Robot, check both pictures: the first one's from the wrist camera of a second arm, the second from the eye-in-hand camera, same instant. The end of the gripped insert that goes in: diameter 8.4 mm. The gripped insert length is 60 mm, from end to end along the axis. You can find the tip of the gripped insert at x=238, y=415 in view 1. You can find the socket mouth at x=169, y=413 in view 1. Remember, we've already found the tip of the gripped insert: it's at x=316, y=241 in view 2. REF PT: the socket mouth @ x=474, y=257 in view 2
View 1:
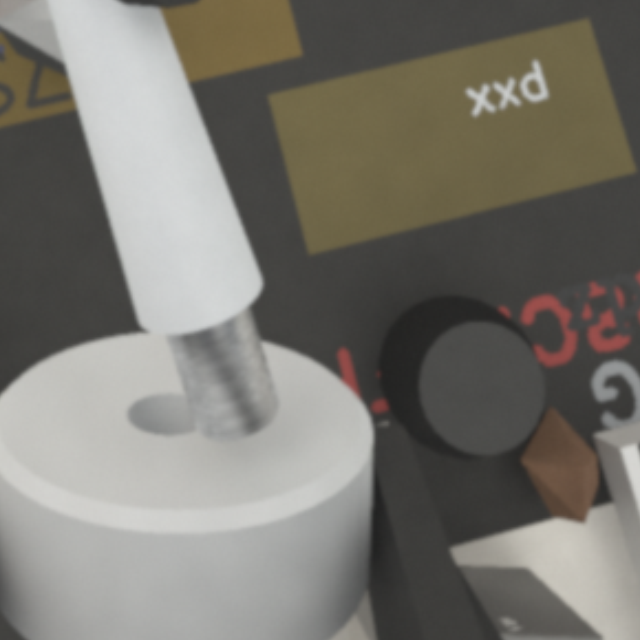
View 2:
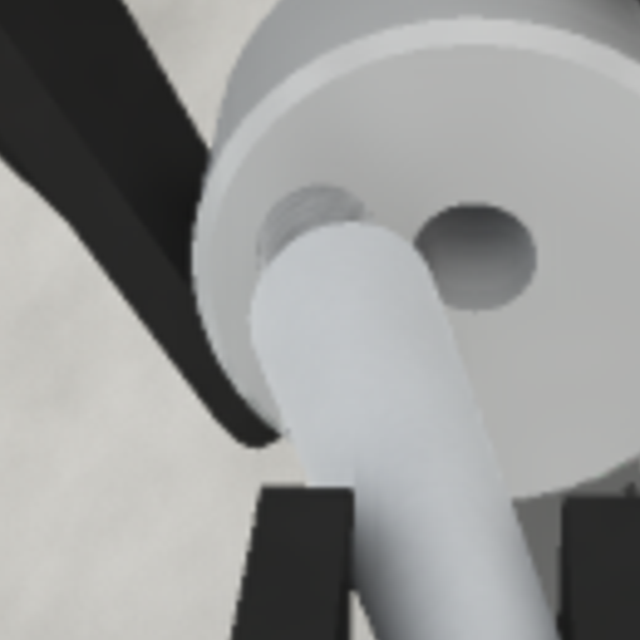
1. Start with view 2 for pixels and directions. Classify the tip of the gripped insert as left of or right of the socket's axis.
left

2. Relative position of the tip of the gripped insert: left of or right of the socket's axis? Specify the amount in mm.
left, 11.2 mm

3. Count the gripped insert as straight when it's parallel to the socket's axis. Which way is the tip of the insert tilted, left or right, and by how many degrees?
Left, 11.7 degrees

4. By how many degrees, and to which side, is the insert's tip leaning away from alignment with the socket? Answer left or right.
11.7 degrees, left

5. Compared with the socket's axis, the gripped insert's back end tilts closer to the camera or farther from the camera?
closer

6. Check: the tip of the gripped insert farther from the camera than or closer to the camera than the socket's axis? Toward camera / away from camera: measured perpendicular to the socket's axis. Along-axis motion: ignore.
closer

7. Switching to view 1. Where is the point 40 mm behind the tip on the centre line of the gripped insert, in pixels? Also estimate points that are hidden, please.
x=110, y=27

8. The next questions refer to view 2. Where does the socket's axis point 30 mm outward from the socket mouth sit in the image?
x=467, y=551

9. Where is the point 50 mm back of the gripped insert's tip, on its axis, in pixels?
x=460, y=617

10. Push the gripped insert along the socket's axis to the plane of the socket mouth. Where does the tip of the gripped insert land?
x=321, y=201

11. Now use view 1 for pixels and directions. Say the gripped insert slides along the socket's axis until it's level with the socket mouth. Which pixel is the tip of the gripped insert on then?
x=238, y=463
